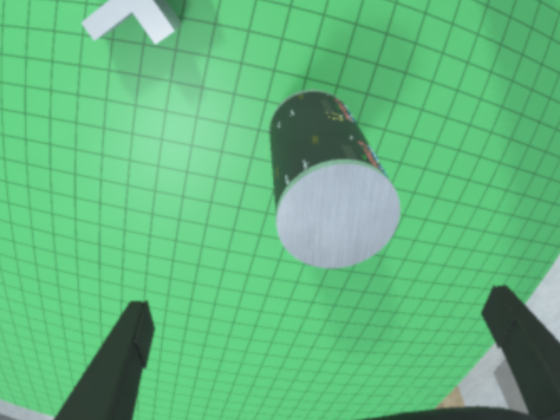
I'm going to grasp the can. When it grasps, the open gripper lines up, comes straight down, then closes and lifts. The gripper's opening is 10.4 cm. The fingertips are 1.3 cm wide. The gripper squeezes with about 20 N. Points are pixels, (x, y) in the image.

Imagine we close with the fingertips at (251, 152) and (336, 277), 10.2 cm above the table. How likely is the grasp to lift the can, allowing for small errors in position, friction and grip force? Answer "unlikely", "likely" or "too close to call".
too close to call
